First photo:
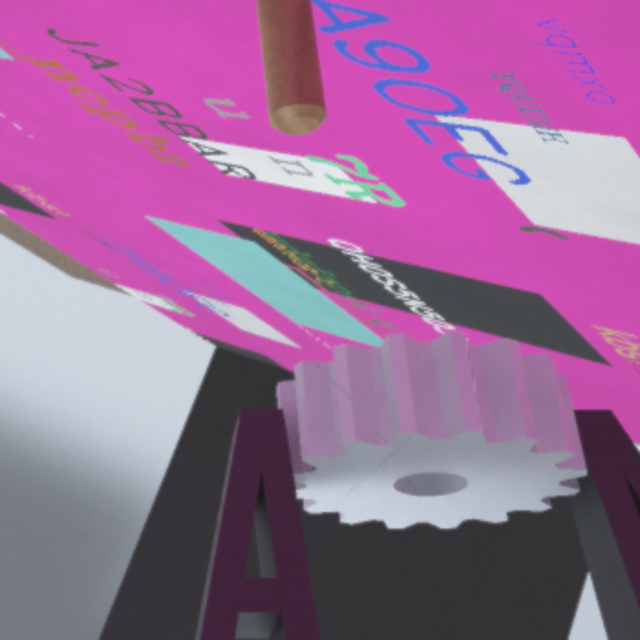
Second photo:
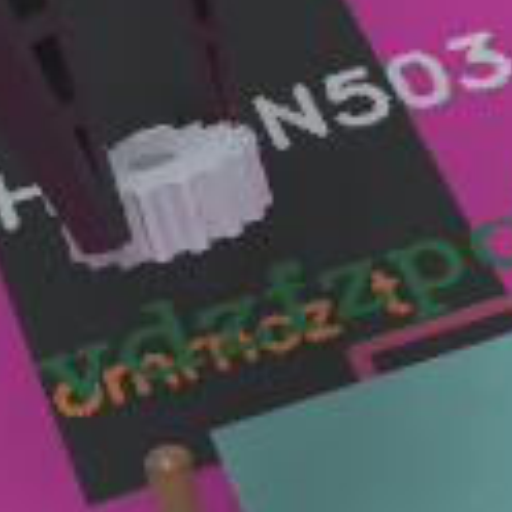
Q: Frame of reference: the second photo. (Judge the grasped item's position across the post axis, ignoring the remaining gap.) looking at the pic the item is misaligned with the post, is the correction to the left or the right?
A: to the left
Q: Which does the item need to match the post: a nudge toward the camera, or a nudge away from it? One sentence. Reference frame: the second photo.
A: It needs a nudge toward the camera.
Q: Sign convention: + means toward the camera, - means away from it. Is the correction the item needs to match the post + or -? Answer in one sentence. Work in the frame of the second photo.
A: The correction is +.
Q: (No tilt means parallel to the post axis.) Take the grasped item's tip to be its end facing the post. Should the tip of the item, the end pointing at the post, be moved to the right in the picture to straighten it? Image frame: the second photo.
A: No
